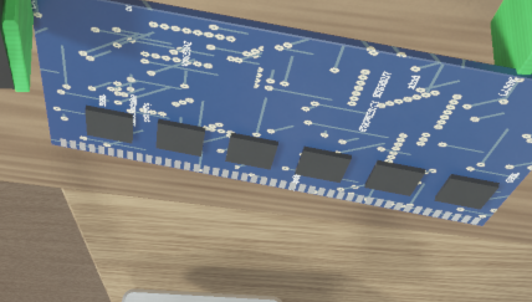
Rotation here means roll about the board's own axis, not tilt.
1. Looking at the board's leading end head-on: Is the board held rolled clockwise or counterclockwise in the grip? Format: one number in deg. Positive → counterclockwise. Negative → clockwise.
11
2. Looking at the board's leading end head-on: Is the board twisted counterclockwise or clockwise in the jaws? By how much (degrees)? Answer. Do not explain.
Counterclockwise, 11°
